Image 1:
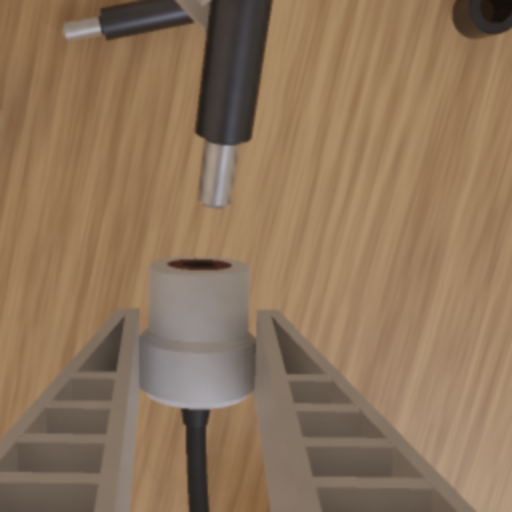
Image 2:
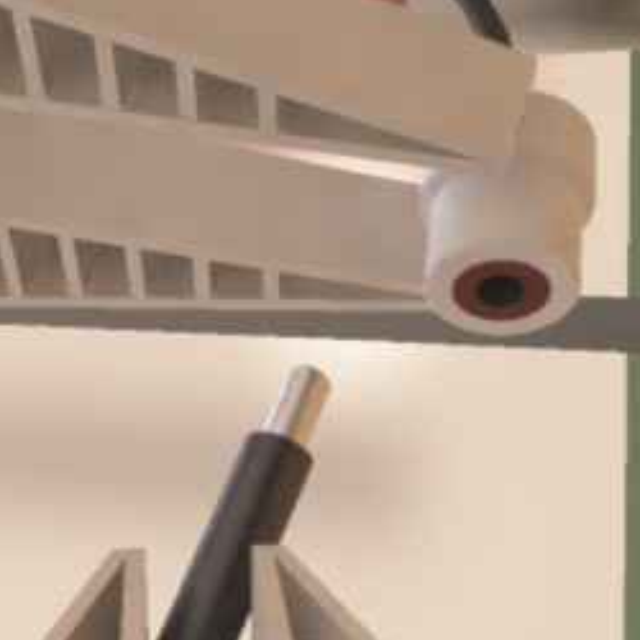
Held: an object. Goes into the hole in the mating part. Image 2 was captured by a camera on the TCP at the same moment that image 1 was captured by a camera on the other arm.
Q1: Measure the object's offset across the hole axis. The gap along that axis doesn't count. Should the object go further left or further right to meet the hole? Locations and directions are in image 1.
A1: left
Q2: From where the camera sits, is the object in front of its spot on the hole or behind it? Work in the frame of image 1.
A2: in front
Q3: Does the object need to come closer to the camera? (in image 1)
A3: No.
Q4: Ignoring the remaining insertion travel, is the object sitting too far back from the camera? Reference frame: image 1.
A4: No.
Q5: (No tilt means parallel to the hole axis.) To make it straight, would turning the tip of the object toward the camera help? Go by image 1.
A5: Yes
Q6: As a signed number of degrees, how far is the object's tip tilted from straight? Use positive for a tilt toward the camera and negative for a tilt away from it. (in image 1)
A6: -14.5°
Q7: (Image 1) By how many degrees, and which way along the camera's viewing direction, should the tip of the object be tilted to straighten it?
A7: 14.5° toward the camera
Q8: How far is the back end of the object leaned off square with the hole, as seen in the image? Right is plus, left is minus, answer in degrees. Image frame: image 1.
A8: 5.7°
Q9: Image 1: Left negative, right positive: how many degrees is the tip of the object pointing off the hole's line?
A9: -5.7°
